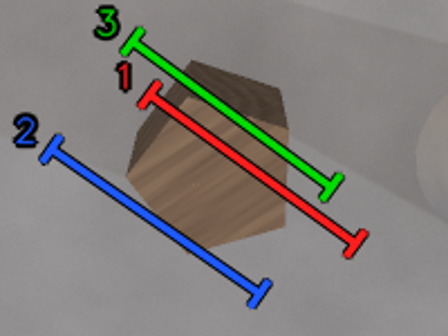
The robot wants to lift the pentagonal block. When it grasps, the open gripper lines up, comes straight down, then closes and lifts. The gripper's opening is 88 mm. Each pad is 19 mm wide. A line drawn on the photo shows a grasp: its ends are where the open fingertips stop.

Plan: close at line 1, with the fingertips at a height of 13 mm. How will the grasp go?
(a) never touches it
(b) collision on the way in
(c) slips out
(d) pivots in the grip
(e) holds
e
